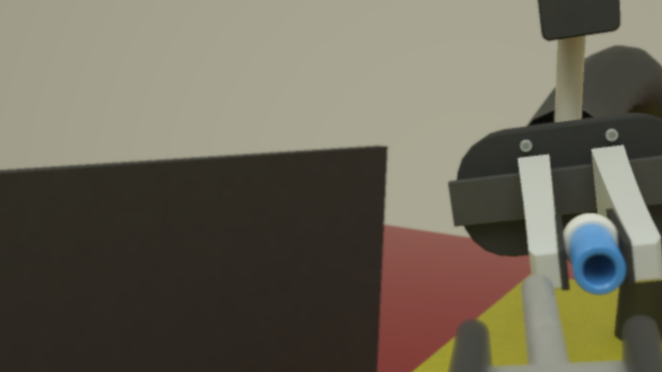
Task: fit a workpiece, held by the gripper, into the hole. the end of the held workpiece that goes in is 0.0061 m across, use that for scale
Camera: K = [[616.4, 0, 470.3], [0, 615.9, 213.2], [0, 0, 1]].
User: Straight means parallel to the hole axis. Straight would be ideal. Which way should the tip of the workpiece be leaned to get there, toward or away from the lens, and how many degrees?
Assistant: Away from the lens, 8°

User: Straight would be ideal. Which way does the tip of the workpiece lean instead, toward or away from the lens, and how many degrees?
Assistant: Toward the lens, 8°

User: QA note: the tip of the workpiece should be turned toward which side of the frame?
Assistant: Right

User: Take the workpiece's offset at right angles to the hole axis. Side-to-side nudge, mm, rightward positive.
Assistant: 13 mm

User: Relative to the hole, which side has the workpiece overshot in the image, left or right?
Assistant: Left

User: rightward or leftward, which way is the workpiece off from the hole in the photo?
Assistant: leftward
